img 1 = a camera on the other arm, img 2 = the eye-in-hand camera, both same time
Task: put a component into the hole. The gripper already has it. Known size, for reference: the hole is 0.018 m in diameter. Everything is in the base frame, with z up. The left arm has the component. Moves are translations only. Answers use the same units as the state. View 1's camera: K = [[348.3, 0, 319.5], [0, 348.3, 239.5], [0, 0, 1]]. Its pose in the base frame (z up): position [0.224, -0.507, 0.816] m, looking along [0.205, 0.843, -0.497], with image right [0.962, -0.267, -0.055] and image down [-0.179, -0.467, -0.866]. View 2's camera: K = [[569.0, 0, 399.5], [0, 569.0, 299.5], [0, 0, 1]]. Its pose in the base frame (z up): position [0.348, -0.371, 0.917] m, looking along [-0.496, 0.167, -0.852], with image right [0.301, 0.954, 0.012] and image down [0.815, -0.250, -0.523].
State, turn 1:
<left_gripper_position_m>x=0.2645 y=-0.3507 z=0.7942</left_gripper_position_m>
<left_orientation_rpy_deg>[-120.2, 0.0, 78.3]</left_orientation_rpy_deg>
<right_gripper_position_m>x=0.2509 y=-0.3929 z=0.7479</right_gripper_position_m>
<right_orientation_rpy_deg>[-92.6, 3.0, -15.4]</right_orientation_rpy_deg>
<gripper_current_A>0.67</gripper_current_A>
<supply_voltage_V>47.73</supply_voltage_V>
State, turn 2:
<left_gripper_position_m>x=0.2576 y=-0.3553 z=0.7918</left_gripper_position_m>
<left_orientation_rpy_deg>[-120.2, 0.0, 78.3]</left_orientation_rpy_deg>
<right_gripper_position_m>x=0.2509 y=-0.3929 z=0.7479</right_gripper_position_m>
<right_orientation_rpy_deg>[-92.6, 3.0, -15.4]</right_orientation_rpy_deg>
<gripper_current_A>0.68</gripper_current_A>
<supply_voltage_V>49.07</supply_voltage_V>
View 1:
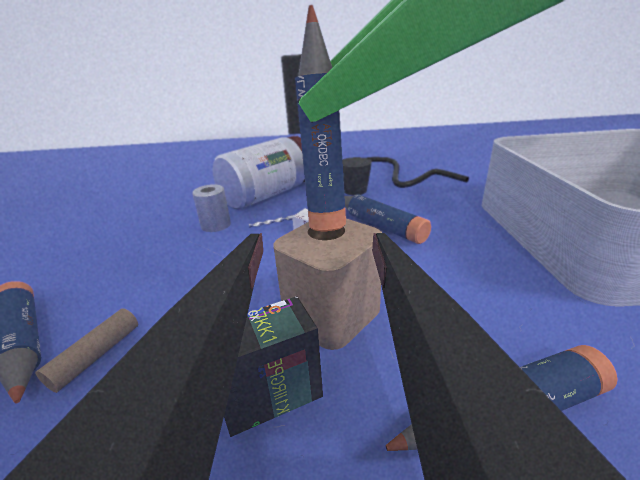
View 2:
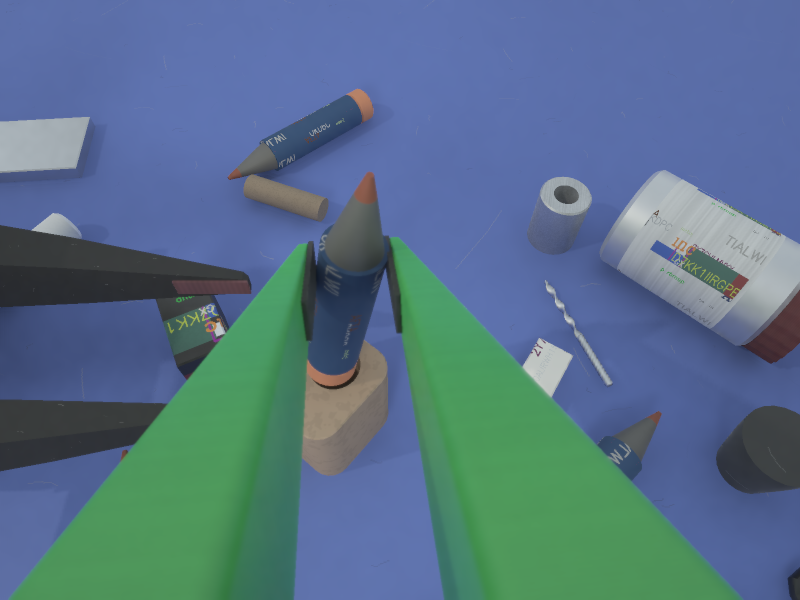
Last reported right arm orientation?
[-92.6, 3.0, -15.4]
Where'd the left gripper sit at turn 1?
x=0.2645 y=-0.3507 z=0.7942
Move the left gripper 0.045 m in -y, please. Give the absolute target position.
x=0.2576 y=-0.4003 z=0.7918
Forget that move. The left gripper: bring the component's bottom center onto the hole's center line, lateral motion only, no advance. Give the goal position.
x=0.2572 y=-0.3540 z=0.7918
